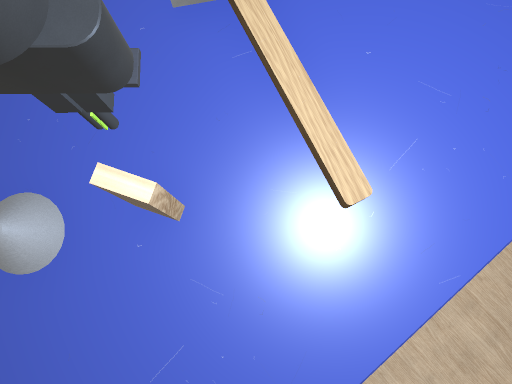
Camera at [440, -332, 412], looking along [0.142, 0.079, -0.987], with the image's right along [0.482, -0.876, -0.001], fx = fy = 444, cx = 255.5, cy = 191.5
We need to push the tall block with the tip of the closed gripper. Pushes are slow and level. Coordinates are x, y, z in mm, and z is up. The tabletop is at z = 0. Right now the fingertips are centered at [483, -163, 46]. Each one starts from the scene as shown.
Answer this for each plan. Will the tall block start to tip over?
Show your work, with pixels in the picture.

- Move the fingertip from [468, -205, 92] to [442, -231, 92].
Center of mass: [145, 196]
Path: [123, 147] to [135, 196]
The push is 92 mm up, and the edge of the base is 9 mm past the center of mass.
Tipping takes table friction over about 0.1, and most tables have more.
Answer: Yes.

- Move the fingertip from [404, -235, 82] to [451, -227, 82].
Center of mass: [145, 196]
Path: [116, 245] to [140, 185]
The push is 82 mm up, and the edge of the base is 8 mm past the center of mass.
Tipping takes table friction over about 0.1, and most tables have more.
Answer: Yes.
